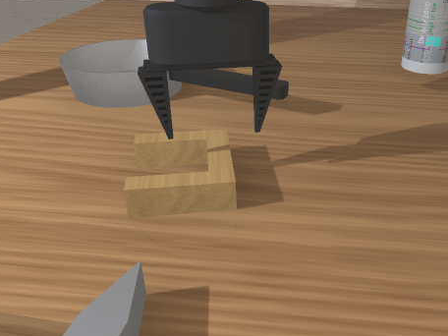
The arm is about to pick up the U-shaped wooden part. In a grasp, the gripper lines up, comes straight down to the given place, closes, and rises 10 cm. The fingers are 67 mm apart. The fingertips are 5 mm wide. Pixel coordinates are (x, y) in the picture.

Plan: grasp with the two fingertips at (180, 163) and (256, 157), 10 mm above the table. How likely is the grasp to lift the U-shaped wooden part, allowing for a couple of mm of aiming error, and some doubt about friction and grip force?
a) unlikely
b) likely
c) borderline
b
